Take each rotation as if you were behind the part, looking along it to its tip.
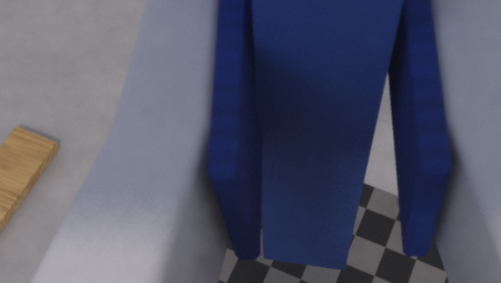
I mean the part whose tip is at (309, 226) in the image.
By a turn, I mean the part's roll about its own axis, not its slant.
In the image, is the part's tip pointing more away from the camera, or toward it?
away
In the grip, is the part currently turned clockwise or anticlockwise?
clockwise
